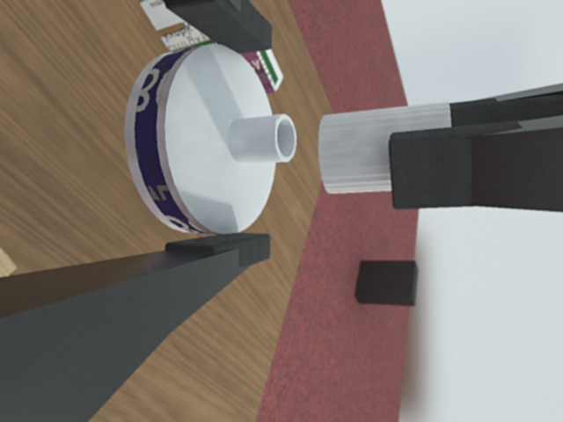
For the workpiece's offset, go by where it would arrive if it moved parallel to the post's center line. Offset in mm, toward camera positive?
16 mm

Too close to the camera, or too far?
Too close.

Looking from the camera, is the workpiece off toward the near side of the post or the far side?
Near side

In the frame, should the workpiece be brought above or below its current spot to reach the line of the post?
Above

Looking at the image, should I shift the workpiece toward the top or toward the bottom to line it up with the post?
Shift it toward the top of the image.

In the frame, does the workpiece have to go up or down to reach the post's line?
It has to go up in the frame.

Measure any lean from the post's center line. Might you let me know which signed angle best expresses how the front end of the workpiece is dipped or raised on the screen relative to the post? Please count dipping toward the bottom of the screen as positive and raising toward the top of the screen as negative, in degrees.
+2°

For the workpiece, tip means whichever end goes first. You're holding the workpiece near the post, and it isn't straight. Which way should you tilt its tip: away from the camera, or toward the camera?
away

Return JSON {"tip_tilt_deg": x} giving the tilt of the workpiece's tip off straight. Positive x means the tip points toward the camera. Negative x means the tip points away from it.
{"tip_tilt_deg": 10}
